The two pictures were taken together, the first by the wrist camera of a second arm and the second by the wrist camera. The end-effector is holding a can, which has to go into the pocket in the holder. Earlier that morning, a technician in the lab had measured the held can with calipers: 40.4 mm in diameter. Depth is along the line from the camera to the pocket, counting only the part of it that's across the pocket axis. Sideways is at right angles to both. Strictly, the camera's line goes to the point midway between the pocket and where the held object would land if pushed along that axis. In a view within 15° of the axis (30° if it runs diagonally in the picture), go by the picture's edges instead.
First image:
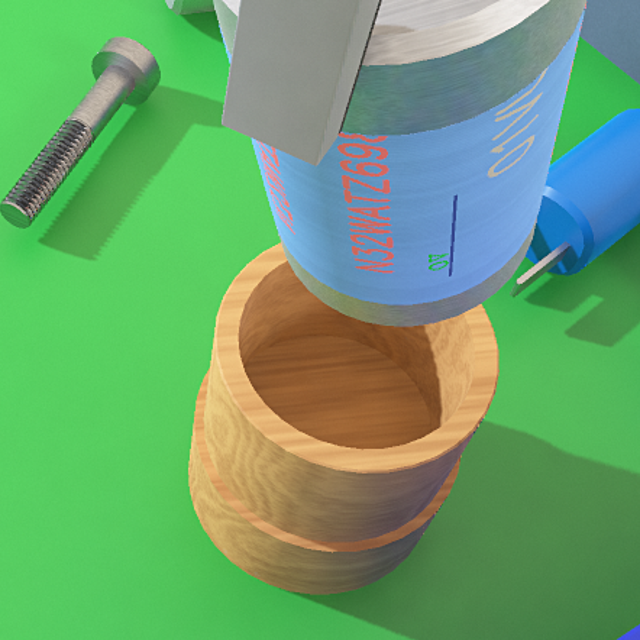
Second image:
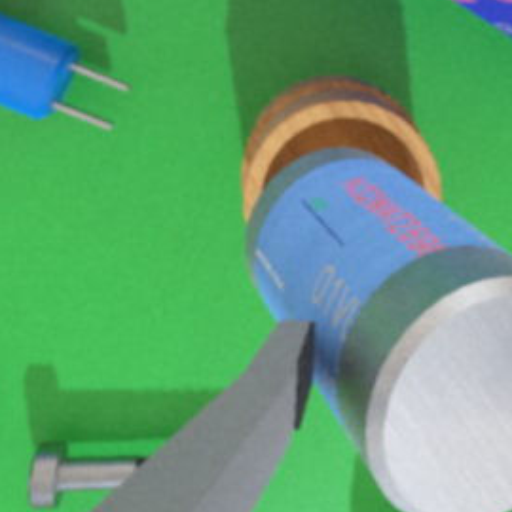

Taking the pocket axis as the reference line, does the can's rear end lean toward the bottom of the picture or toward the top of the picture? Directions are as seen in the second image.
Down

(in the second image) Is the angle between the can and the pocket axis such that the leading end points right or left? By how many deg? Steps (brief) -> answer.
Leading end at (329, 230)
50 mm back along its center line: (419, 328)
If it were straight, that would be at (342, 300)
The difference has a component of 78.1 px right
At about 5.62 px/mm, that's 78.1 / 5.62 = 13.9 mm
Its rear end leans asin(13.9 / 50) = 16° that way, so its leading end points left
Answer: Left, 16°

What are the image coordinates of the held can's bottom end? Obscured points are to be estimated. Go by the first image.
(403, 214)

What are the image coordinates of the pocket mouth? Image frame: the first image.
(355, 342)

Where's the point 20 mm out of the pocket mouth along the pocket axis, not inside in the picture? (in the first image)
(376, 282)

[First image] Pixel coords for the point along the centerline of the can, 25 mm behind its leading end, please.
(401, 138)

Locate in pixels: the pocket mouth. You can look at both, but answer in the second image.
(344, 199)

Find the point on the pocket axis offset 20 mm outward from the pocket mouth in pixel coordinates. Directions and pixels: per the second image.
(349, 216)

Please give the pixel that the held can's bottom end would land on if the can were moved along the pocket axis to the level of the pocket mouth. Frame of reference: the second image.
(323, 200)

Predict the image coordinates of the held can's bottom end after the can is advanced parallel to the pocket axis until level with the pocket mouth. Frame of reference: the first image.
(366, 320)
